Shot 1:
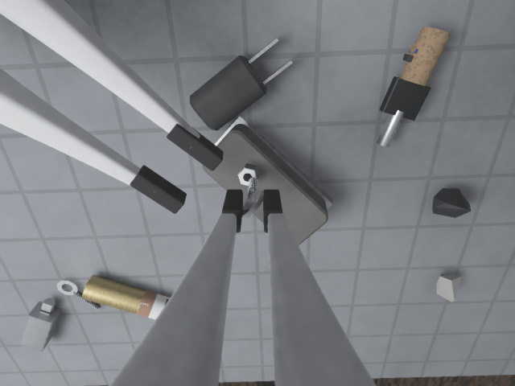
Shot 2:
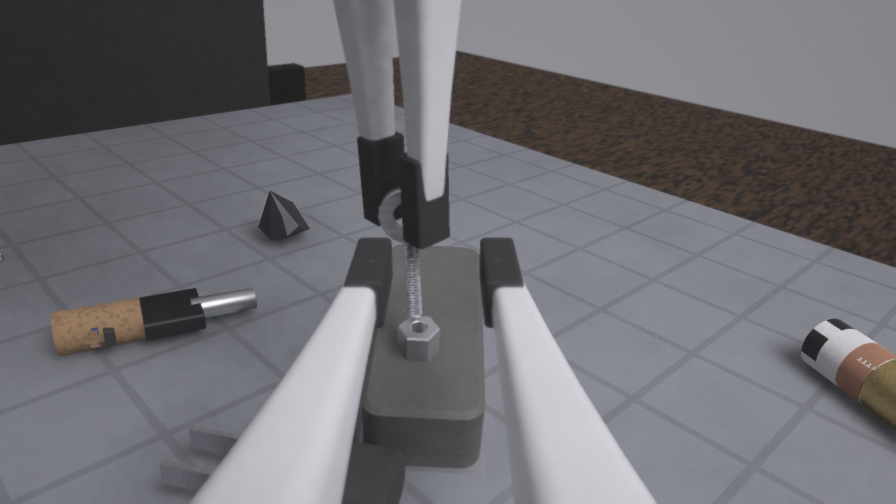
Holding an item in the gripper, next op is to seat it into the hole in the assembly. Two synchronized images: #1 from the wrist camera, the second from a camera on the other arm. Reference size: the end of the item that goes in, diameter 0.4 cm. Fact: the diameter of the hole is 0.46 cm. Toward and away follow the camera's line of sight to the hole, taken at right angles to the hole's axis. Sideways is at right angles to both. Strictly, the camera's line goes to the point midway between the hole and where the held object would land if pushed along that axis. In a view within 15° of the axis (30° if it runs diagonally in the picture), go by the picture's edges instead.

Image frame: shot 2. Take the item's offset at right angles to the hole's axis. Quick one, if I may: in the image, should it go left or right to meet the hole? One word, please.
right
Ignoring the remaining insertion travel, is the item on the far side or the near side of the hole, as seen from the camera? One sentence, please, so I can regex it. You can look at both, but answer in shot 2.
It is on the far side.
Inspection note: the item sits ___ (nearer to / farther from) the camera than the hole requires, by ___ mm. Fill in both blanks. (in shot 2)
Farther from, 3 mm
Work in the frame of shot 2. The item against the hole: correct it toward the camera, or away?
toward the camera
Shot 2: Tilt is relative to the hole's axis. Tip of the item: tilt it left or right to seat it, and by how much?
Left by 4°
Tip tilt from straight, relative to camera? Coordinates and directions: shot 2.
5° toward the camera.
